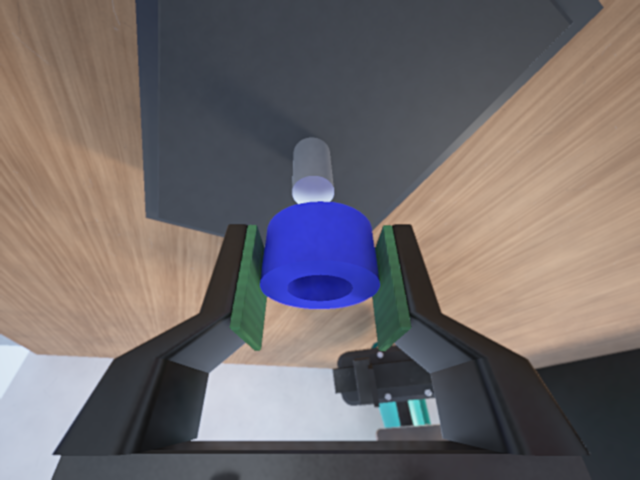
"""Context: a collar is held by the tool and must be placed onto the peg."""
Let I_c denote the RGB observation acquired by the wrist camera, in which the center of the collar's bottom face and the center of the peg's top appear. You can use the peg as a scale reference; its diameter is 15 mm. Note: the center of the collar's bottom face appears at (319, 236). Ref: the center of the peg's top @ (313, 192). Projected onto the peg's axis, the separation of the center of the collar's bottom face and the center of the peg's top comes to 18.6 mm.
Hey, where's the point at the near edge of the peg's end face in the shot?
(312, 175)
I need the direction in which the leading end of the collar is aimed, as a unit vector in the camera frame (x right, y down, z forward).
[0.00, -0.85, 0.53]
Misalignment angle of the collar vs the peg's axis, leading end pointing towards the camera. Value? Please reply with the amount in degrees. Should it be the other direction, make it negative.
+4
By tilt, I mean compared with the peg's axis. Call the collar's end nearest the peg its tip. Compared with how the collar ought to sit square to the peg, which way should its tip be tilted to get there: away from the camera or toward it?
Away from the camera
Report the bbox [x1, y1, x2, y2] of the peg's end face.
[292, 175, 333, 208]
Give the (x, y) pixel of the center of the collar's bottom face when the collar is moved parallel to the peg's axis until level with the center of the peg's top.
(317, 197)
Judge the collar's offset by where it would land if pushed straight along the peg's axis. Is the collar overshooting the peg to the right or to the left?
right
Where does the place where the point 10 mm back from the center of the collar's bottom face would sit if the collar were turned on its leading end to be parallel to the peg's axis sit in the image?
(321, 262)
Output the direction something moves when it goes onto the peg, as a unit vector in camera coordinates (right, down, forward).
[-0.04, -0.81, 0.58]
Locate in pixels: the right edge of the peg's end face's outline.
(334, 192)
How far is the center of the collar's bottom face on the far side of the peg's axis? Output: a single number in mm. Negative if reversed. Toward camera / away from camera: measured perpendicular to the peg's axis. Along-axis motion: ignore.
+2.0
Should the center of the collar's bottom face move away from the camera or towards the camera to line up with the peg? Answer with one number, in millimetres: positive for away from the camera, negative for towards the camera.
-2.0
